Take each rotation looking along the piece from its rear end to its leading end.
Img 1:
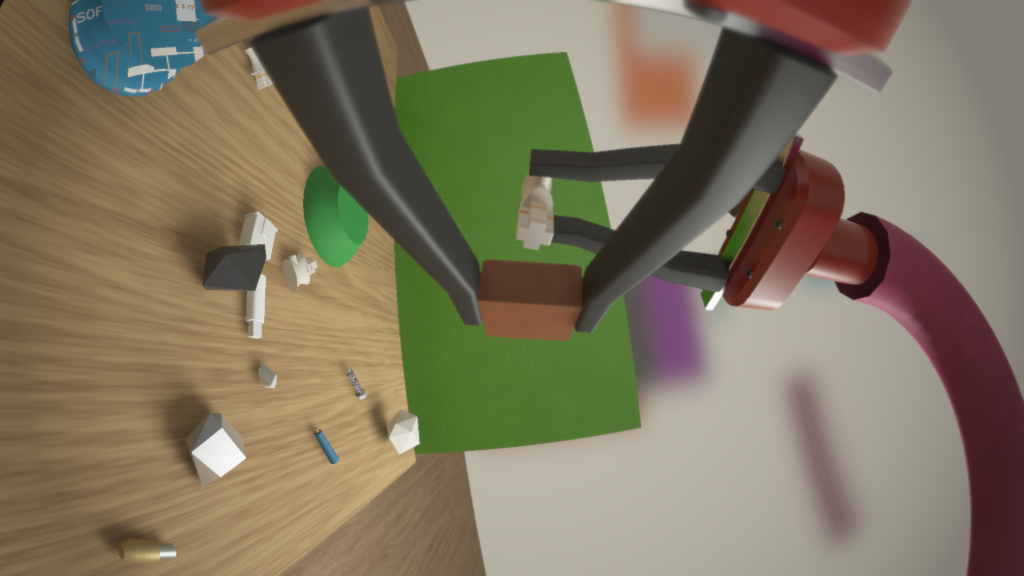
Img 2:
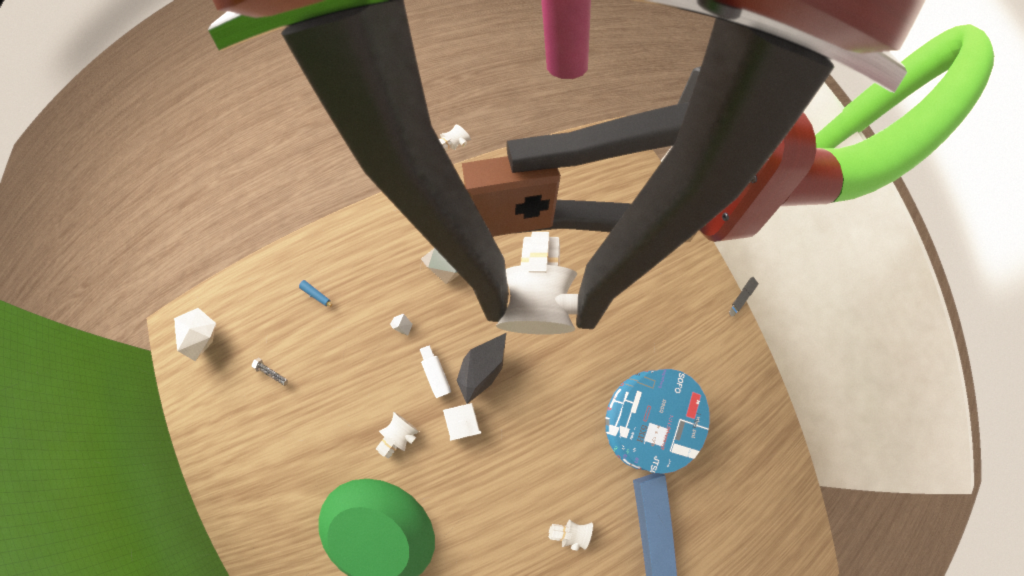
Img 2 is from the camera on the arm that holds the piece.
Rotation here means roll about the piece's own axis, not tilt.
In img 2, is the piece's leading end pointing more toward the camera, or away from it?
away
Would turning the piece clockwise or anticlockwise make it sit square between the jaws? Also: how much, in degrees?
clockwise, 8°
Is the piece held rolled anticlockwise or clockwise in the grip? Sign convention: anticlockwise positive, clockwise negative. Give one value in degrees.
8
